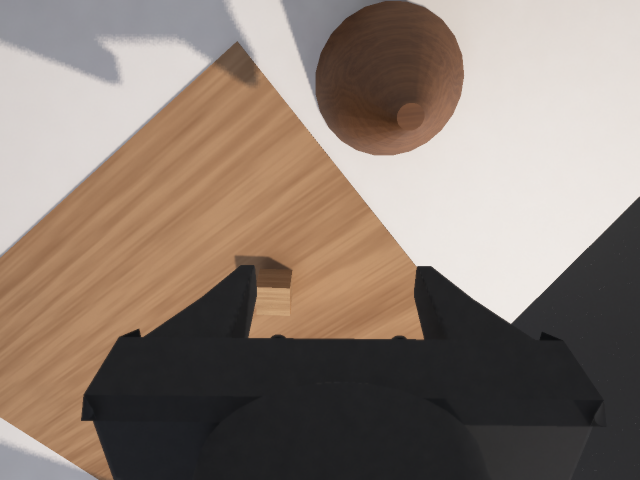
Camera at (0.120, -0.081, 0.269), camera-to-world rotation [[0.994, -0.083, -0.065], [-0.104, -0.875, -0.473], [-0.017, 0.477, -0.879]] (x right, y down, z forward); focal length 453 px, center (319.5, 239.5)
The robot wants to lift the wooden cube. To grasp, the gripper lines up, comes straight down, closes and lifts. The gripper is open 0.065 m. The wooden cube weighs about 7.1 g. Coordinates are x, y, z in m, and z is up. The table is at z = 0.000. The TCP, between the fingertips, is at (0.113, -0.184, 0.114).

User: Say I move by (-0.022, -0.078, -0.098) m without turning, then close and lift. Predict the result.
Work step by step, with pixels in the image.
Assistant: Open fingertips: (263, 296) and (358, 297)
Their height above the table: 0.015 m
Way in: a finger hits the wooden cube at (261, 296).
Answer: A finger hits the wooden cube on the way in.

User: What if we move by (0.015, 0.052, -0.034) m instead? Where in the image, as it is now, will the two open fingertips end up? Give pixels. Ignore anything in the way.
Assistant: (280, 129) and (435, 129)

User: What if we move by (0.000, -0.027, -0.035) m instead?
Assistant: (274, 285) and (403, 286)
